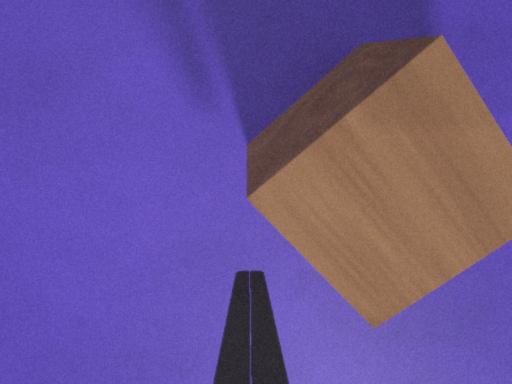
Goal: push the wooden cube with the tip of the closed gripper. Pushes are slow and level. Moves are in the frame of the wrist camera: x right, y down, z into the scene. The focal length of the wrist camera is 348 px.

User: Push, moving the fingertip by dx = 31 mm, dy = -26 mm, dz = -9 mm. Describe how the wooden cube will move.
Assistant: It slides along with almost no turn.

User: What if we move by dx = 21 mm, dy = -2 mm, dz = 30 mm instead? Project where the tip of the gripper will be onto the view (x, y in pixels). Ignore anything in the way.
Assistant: (295, 255)

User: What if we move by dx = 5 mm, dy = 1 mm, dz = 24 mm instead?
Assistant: (260, 265)

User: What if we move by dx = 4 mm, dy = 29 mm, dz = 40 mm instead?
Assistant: (258, 314)

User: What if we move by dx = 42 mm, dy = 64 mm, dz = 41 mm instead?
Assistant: (333, 382)

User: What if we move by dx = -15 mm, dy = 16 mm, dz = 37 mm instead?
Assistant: (220, 289)
